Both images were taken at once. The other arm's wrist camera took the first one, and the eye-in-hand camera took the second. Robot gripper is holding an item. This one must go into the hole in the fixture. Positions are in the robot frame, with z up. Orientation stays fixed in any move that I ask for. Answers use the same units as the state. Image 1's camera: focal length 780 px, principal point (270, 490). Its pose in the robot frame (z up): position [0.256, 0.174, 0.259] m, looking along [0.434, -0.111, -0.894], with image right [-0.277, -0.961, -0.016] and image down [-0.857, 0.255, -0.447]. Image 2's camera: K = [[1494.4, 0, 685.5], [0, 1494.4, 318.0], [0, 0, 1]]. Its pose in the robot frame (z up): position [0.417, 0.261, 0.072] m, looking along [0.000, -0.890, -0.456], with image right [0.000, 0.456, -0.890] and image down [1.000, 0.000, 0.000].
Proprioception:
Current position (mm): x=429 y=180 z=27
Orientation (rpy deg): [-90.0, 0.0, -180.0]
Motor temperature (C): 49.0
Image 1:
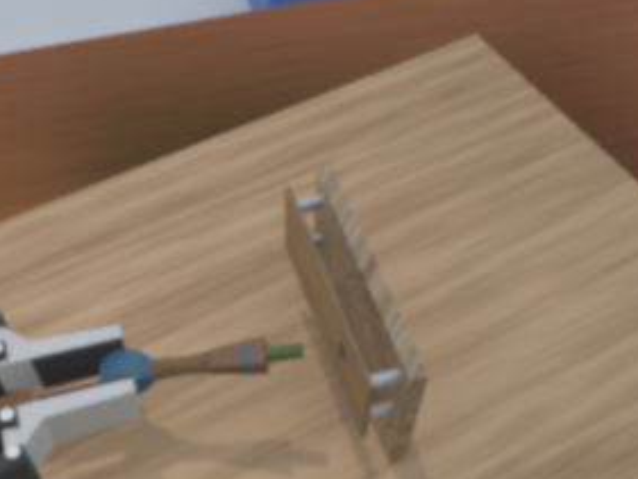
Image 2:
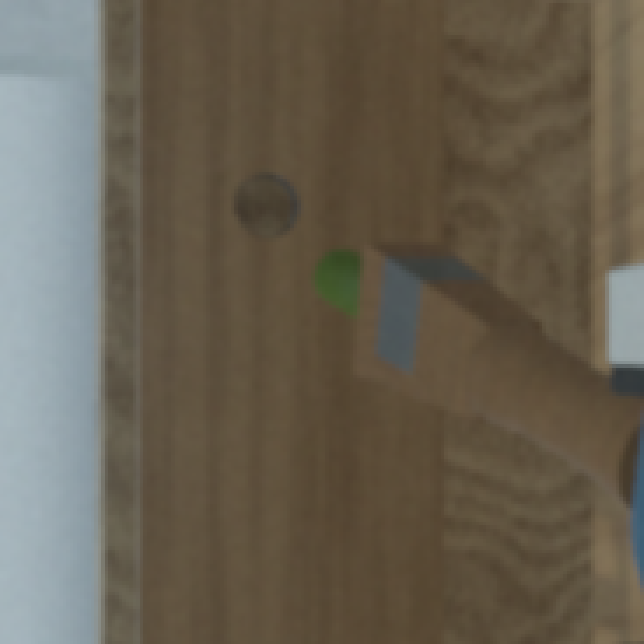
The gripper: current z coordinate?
27
